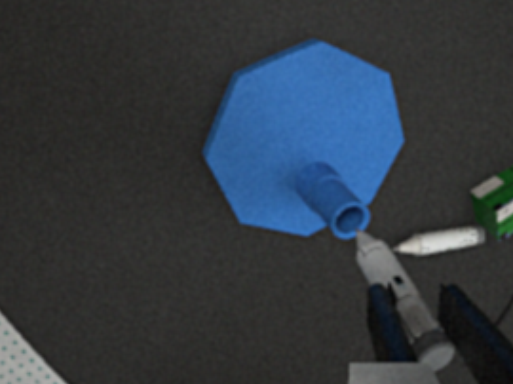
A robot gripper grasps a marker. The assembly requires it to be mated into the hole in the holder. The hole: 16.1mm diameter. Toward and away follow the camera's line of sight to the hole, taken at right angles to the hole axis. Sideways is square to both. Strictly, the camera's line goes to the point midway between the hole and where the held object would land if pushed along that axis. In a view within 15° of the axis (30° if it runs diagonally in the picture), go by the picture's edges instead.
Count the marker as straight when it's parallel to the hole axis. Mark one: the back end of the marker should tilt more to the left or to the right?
right

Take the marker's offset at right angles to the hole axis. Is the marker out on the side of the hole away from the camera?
No

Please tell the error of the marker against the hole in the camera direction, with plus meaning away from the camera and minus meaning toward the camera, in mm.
-3 mm
